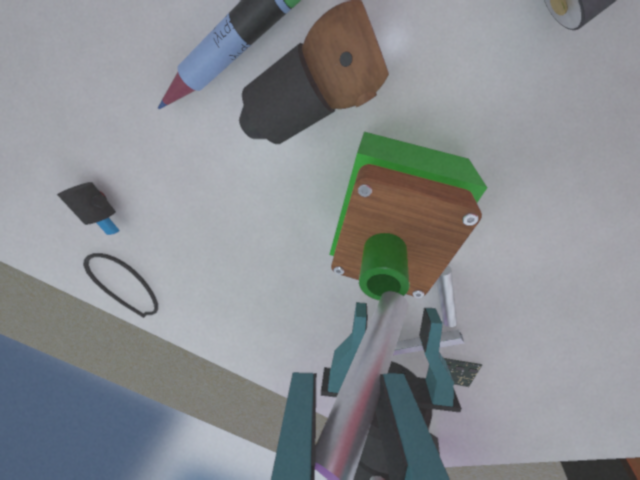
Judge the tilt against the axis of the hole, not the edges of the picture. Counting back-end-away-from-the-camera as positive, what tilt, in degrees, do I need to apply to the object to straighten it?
3 degrees
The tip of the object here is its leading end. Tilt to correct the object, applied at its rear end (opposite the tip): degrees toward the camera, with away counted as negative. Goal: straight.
-3°
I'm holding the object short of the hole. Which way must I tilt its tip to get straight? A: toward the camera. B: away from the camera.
A
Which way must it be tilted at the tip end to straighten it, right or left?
left
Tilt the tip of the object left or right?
Left
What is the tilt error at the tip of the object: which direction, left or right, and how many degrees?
Right, 16°
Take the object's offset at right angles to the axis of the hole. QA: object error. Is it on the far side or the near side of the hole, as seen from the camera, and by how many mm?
Far side, 8.3 mm
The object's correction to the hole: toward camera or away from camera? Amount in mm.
Toward camera, 8.3 mm.
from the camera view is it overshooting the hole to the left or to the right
to the right
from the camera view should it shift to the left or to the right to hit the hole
to the left
